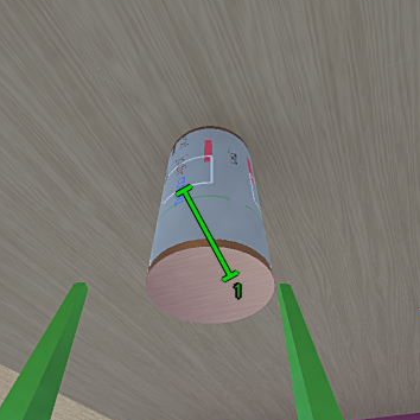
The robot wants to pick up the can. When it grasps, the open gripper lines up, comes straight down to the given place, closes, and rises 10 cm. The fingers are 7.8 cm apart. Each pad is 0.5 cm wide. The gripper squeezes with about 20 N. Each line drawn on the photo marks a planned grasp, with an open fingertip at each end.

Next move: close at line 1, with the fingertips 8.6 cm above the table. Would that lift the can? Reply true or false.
true
